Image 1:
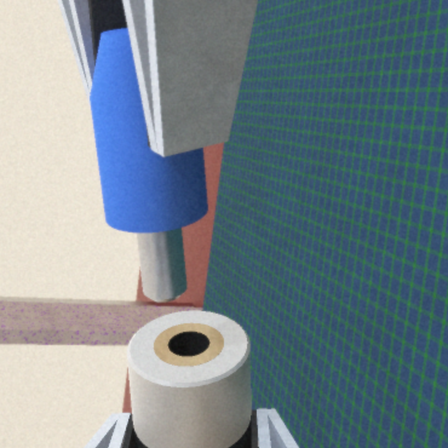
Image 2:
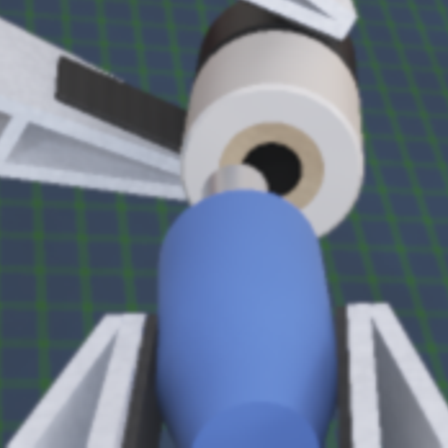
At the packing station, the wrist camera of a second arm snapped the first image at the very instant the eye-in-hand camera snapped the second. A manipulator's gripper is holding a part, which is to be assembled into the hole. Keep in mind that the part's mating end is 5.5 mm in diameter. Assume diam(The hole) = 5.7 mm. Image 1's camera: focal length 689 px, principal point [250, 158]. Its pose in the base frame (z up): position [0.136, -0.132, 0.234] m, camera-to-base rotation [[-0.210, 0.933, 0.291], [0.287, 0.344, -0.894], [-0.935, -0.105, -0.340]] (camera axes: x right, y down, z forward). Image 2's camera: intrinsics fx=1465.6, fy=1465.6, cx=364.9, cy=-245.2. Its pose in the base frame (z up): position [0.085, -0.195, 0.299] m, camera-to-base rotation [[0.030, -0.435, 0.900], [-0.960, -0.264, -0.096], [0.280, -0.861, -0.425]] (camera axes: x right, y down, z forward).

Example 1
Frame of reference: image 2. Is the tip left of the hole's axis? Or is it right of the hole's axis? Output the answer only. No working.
left
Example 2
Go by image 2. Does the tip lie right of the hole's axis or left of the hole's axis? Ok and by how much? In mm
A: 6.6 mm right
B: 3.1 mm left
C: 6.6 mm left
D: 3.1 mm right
B
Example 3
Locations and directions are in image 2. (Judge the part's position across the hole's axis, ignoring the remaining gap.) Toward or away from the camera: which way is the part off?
Toward the camera
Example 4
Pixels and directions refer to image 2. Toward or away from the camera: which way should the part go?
Away from the camera
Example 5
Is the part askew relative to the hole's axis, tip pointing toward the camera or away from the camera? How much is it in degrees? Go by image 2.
away, 0.5°
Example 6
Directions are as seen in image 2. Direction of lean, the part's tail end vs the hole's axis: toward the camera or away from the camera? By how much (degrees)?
toward, 0.5°
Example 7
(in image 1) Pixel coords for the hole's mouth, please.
[188, 343]
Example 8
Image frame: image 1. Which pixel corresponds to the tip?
[165, 294]
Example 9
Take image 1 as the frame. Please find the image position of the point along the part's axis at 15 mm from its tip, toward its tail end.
[153, 181]
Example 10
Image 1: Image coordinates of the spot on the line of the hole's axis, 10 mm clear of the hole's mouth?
[185, 280]
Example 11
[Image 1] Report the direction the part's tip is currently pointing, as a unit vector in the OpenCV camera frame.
[0.06, 0.96, 0.29]
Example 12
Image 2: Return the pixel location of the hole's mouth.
[271, 170]
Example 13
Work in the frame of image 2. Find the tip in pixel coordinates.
[234, 189]
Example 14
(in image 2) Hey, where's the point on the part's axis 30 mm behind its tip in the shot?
[252, 428]
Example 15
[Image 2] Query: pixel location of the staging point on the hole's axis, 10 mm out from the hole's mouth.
[268, 229]
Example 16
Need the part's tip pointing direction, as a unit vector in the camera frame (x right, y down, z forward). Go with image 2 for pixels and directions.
[-0.13, -0.22, 0.97]
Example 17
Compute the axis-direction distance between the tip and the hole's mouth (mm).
10.7 mm
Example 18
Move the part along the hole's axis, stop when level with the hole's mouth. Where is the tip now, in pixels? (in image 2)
[240, 128]
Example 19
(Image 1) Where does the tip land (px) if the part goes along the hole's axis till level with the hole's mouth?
[170, 365]
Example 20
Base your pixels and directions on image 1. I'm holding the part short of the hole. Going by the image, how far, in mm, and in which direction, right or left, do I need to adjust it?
2.6 mm, right
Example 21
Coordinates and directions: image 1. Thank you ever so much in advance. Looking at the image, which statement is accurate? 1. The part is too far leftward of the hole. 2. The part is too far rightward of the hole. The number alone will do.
1
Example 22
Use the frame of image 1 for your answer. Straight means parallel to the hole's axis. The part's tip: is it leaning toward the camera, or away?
toward
